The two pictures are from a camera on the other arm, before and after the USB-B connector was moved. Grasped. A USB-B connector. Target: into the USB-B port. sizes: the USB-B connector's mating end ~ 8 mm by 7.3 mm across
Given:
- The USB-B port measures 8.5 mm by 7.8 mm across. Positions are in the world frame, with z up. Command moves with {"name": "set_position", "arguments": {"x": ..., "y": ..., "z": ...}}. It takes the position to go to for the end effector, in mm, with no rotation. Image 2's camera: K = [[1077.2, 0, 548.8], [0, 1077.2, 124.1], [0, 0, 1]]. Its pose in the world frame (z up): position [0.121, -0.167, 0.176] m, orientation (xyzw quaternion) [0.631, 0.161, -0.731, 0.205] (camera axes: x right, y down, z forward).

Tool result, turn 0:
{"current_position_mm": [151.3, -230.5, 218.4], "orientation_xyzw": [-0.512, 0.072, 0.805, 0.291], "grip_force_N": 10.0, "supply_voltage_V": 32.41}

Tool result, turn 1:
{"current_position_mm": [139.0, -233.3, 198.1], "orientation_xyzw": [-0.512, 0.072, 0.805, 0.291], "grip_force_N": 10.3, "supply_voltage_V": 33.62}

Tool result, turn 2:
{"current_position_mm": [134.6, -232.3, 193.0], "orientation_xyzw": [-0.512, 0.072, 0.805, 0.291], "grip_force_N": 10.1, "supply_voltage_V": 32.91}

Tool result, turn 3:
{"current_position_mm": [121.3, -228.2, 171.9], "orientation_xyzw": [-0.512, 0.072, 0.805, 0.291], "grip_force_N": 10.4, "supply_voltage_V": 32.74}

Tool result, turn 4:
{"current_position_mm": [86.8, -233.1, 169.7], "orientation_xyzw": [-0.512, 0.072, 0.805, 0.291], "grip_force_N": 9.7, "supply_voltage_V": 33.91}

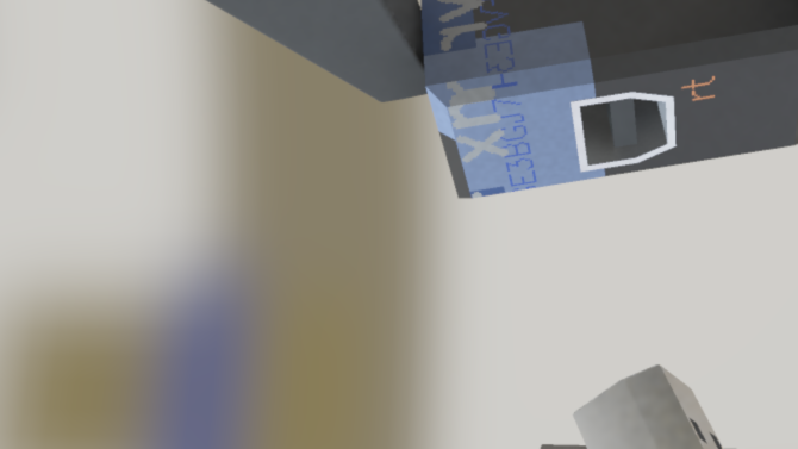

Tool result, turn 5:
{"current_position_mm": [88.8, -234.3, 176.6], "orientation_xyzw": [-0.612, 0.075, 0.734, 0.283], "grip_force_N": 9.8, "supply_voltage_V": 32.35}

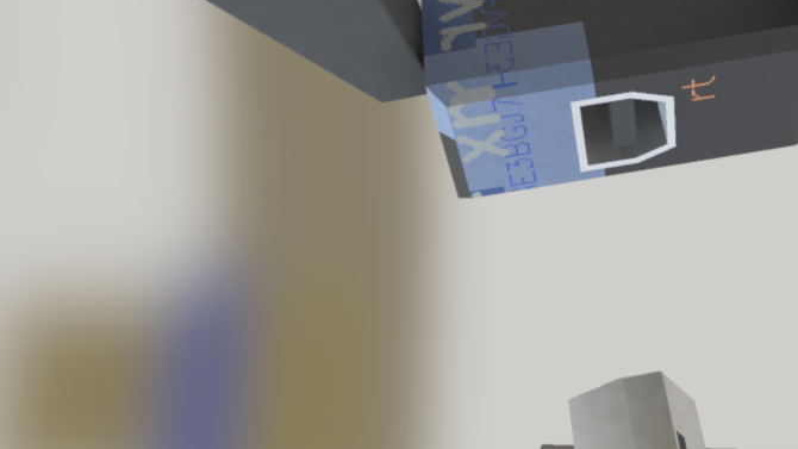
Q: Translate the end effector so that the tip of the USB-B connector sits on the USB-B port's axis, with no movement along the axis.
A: {"name": "set_position", "arguments": {"x": 88.1, "y": -234.0, "z": 173.1}}
